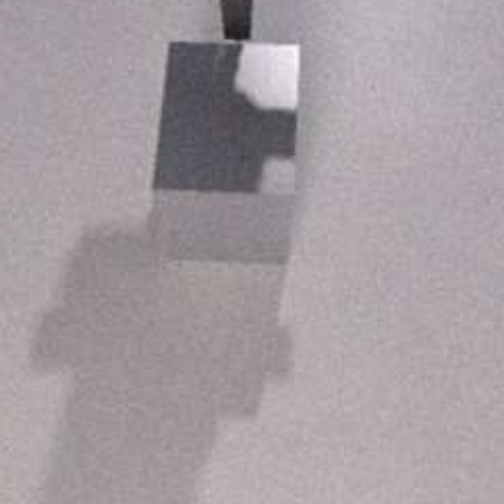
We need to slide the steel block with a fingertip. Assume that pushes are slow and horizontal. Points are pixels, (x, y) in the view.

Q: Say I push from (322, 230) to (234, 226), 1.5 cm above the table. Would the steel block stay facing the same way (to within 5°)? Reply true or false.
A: false

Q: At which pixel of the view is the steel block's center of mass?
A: (230, 156)
